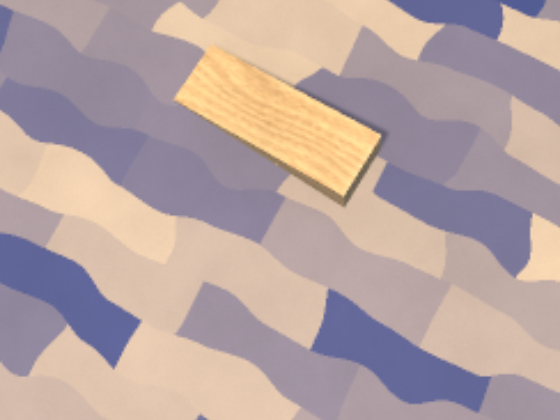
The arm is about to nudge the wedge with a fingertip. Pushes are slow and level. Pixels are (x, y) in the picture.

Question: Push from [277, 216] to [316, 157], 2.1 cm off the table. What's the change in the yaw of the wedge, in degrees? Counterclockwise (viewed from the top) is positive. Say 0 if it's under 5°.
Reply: 18
